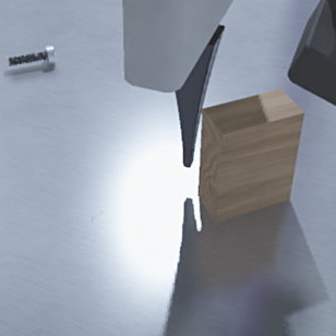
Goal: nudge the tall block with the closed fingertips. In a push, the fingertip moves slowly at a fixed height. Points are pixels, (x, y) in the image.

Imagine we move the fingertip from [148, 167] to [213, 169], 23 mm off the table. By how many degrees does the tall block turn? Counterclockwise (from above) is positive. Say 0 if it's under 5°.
0
